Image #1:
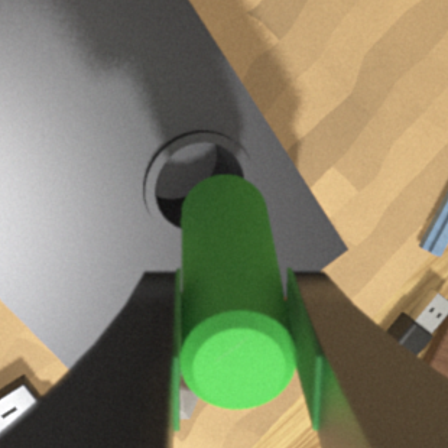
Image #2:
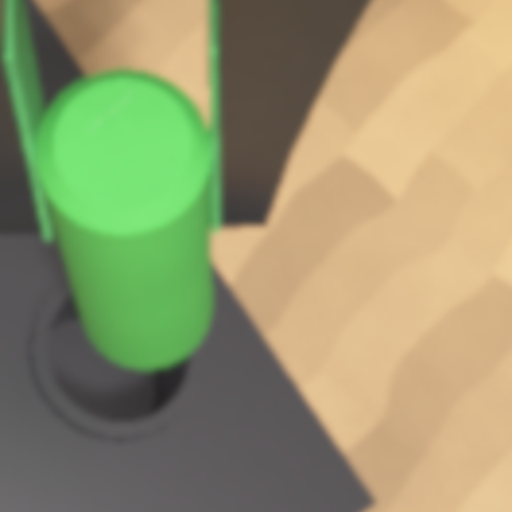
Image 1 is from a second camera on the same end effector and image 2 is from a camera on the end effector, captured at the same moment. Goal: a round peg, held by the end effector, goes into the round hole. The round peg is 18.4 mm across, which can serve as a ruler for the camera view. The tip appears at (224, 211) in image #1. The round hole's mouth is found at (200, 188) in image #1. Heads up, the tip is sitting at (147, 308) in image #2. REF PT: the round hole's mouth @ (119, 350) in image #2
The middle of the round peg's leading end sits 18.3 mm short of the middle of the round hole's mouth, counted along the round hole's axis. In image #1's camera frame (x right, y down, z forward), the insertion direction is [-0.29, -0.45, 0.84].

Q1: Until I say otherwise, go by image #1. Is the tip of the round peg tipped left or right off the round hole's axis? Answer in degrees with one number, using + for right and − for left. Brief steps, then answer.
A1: Tip at (224, 211)
50 mm back along its center line: (235, 327)
If it were straight, that would be at (315, 320)
The difference has a component of 76.9 px left
At about 5.61 px/mm, that's 76.9 / 5.61 = 13.7 mm
Its tail end leans asin(13.7 / 50) = 16° that way, so its tip points right
Answer: 16
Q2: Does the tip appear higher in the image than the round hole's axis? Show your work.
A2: Tip at (224, 211), round hole at (200, 188)
Gap along the axis ≈ 18.3 mm
Pushed straight in, it lands at (199, 182)
Its miss has a component of 5.3 px up in the image
Scale that way ≈ 4.05 px/mm
Offset = 5.3 / 4.05 = 1.3 mm
Answer: Yes
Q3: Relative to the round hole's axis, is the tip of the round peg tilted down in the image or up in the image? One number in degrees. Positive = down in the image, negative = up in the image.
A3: 0
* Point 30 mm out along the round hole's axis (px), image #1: (242, 238)
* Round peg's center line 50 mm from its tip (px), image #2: (128, 185)
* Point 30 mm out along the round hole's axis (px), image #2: (168, 293)
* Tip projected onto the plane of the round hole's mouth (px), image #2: (118, 341)
